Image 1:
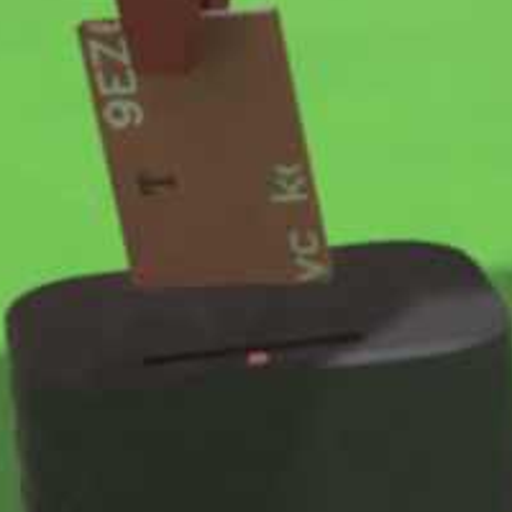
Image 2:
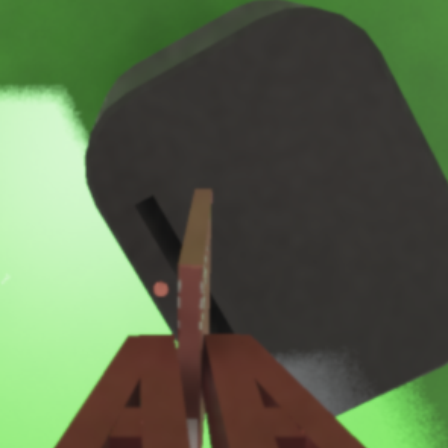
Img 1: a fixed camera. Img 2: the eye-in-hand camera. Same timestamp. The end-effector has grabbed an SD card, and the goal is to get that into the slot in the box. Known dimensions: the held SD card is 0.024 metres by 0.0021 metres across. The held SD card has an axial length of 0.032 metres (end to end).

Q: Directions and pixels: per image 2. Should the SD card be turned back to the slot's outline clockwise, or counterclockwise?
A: counterclockwise
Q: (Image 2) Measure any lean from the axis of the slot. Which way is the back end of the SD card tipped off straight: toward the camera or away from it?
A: The back end is tipped toward the camera.
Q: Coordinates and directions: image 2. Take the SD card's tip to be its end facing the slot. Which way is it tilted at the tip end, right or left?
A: right
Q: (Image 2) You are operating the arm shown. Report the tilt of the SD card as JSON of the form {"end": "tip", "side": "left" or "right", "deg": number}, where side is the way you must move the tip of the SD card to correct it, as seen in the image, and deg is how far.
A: {"end": "tip", "side": "left", "deg": 5}
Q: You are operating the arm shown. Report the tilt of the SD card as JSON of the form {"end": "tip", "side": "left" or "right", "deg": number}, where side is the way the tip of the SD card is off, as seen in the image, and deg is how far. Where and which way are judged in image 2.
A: {"end": "tip", "side": "right", "deg": 5}
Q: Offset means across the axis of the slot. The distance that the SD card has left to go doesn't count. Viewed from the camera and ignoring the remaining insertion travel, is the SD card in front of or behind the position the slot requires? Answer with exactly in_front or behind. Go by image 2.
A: in_front
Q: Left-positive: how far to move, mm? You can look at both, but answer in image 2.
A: 1.8 mm
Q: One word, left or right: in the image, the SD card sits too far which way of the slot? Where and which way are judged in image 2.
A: right
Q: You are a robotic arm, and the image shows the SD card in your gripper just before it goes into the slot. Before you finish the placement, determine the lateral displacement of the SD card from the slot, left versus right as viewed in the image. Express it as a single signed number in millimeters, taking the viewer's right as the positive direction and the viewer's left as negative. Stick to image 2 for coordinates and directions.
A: +1.8 mm
